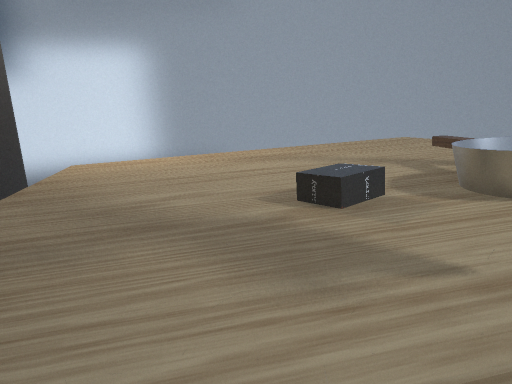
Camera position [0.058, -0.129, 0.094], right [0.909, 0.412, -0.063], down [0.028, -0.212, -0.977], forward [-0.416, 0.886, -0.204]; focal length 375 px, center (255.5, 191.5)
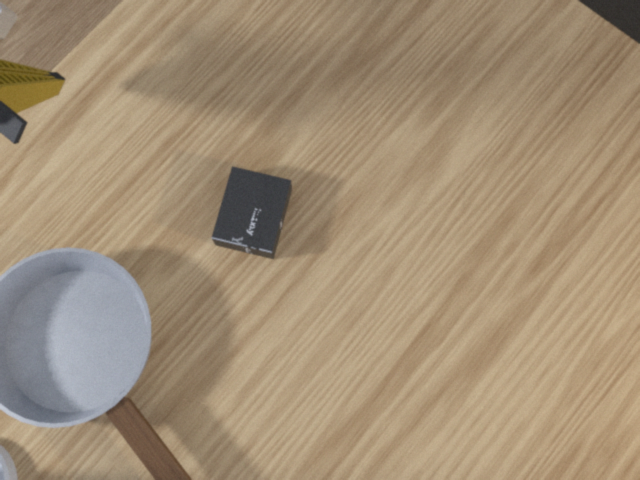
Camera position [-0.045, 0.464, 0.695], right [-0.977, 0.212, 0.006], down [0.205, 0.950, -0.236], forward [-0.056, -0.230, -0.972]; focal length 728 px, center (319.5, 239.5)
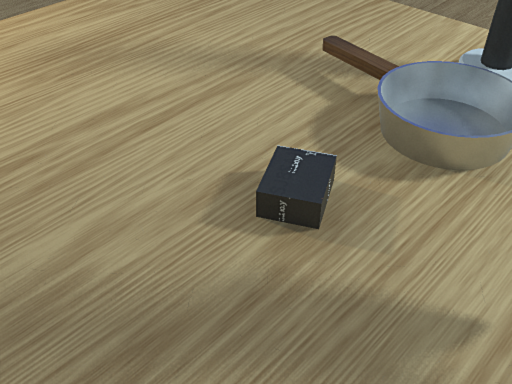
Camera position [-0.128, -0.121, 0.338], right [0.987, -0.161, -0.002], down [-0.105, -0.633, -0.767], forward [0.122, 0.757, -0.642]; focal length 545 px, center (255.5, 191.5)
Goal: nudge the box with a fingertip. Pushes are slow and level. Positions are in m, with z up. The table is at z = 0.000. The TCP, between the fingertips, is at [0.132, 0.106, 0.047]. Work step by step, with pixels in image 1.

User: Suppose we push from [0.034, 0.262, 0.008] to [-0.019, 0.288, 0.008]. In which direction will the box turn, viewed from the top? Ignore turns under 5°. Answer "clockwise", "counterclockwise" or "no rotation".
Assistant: Center of mass: [340, 183]
Path: [401, 192] to [352, 186]
Looking along the push, its line passes 0.026 m right of the center of mass.
Pushing on the right turns it counterclockwise.
Answer: counterclockwise
